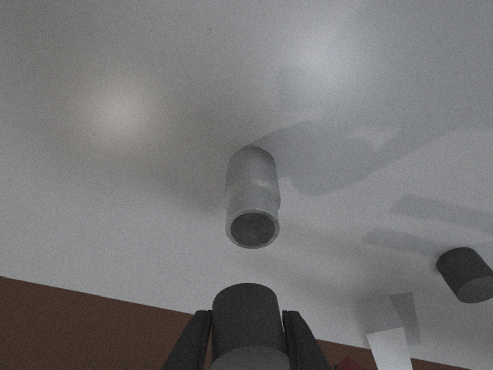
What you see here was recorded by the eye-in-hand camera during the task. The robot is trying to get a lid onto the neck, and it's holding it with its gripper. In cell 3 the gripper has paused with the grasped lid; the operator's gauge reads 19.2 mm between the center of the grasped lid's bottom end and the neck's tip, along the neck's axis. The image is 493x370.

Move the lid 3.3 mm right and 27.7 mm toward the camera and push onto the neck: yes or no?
No. Tilt the lid's tail end 5 degrees left, pivoting on its leading end. Then make that move, and slide it straight on.

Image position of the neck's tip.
(252, 230)

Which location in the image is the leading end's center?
(245, 304)

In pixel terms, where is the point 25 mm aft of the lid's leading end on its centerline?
(250, 361)

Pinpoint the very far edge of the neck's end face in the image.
(252, 249)

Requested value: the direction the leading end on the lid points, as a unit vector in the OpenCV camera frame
[-0.08, -0.53, 0.84]

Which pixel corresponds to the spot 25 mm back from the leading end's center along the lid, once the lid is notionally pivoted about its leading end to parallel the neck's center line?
(244, 362)

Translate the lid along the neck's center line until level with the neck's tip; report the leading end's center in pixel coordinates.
(245, 271)
